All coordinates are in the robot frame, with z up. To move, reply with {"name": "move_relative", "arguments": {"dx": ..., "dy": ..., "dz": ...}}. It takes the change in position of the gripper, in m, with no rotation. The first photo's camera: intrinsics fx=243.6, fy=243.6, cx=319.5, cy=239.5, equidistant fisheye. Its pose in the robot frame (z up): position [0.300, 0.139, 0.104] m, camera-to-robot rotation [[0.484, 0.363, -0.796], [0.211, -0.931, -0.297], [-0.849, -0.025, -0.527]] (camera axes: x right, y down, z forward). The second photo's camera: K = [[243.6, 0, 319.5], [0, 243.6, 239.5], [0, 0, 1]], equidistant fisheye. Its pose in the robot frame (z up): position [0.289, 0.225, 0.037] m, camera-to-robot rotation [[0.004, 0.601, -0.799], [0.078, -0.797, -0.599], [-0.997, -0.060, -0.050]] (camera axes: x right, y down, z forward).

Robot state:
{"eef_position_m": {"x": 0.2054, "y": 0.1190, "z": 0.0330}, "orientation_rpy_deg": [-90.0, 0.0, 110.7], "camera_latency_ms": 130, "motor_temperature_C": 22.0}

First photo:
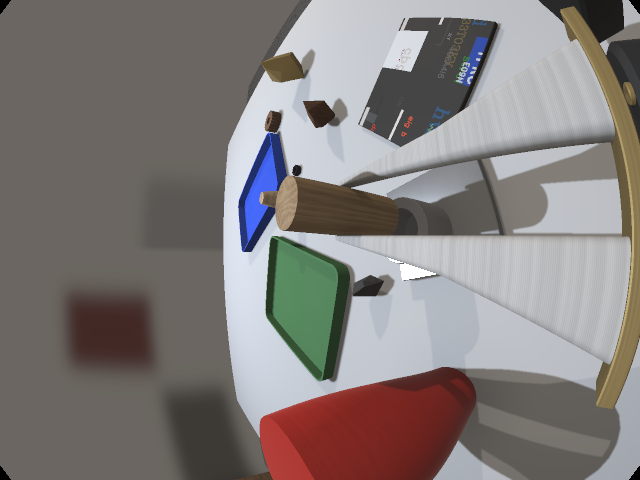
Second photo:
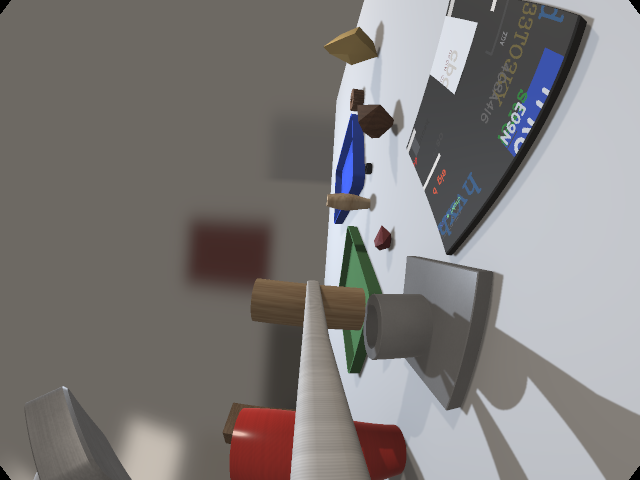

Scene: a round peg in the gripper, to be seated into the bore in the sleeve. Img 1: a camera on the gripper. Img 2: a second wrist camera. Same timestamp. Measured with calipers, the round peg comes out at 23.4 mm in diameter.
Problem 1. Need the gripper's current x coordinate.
0.2054 m
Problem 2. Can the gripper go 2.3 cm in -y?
{"name": "move_relative", "arguments": {"dx": 0.0000, "dy": -0.0230, "dz": 0.0000}}
